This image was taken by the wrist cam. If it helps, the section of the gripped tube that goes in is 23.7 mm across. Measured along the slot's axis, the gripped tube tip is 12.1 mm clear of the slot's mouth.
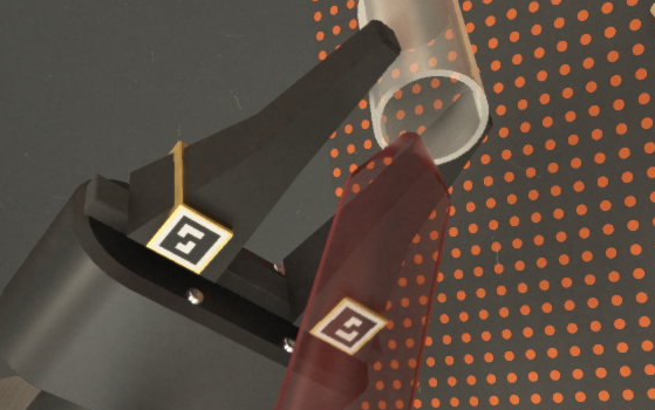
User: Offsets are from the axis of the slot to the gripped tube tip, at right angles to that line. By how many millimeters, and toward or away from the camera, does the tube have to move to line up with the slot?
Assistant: 4 mm away from the camera.
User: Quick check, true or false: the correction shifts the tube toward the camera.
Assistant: False
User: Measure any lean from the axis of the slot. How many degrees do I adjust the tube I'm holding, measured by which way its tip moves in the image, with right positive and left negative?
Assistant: -14.5°
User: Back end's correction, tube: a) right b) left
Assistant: a
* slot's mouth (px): [430, 120]
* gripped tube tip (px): [410, 142]
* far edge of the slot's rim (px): [437, 158]
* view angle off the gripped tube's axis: 37.3 deg
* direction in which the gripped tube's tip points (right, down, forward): [0.26, -0.74, 0.63]
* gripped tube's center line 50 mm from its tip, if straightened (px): [438, 295]
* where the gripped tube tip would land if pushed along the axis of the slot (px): [405, 112]
